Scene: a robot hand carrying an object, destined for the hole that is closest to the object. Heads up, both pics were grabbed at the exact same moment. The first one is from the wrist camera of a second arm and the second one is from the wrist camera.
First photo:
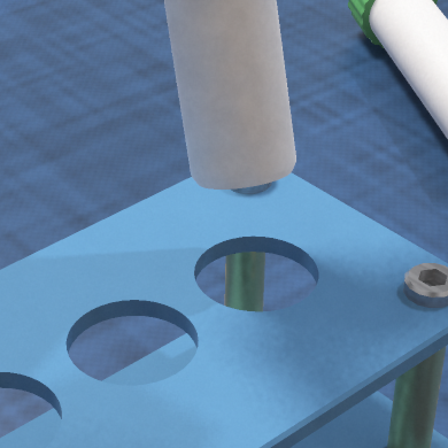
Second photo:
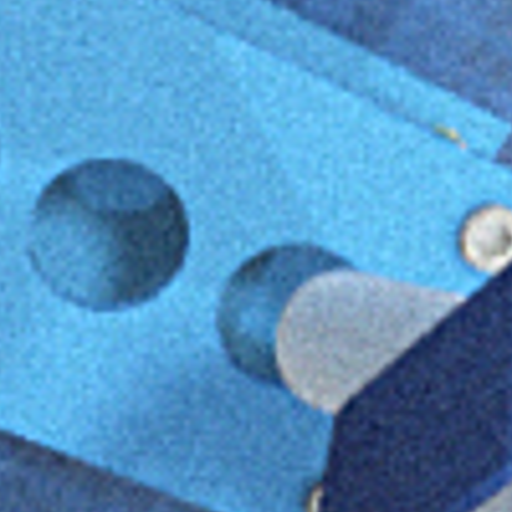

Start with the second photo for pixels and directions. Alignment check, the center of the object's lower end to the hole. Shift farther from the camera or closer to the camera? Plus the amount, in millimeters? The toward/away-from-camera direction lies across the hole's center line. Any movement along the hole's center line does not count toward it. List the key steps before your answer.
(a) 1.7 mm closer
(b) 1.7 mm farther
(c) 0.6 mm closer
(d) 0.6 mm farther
The second photo: tip at (338, 339), hole at (294, 317)
The first photo: tip at (244, 175), hole at (256, 272)
Let g be the gap along the axis, d the offset away from the second photo's camera, and s the offset to the right in the second photo
s ≈ 3.0 mm
In the second photo it looks 2.6 mm out along the axis: 0.41 g + 0.91 d - 0.03 s = 2.6
In the first photo it looks 10.2 mm out along the axis: 0.8 g - 0.03 d + 0.6 s = 10.2
Solving: g = 10.4 mm, d = -1.7 mm
Answer: b
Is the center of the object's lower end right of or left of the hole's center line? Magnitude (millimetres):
Right, 3.0 mm
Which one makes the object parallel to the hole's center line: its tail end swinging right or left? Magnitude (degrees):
Left, 18°
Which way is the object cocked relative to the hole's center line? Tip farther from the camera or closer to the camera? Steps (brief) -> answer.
Tip at (338, 339)
10 mm back along its center line: (390, 357)
If it were straight, that would be at (356, 395)
The difference has a component of 22.6 px closer to the camera
At about 12.21 px/mm, that's 22.6 / 12.21 = 1.9 mm
Its tail end leans asin(1.9 / 10) = 11° that way, so its tip points farther from the camera
Answer: Farther
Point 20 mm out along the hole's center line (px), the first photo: (262, 113)
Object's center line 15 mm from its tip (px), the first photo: (224, 34)
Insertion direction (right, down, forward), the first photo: [0.02, 0.78, 0.63]
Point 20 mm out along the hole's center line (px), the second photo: (322, 424)
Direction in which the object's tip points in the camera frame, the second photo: [-0.52, -0.16, 0.84]
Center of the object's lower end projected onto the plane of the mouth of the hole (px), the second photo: (322, 289)
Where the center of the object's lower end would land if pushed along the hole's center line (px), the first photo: (242, 255)
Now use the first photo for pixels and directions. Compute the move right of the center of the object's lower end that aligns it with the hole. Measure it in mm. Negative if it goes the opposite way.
1.6
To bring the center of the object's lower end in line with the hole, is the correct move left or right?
Right
